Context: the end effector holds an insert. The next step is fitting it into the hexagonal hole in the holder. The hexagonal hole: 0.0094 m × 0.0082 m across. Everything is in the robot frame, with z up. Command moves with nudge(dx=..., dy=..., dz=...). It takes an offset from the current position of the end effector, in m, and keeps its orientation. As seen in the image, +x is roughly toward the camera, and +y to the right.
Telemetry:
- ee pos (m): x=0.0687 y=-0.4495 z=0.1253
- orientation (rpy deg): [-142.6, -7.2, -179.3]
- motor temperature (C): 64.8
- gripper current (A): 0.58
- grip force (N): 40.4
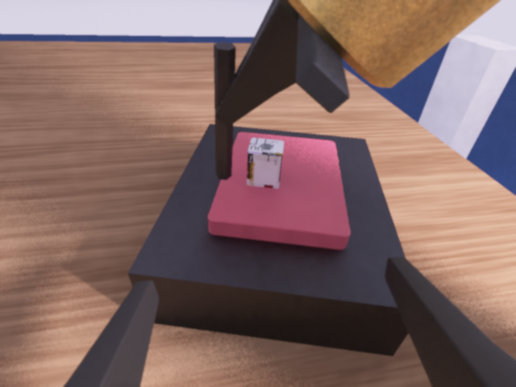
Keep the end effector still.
nudge(dx=0.0000, dy=0.0000, dz=0.0000)
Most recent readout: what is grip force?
40.4 N
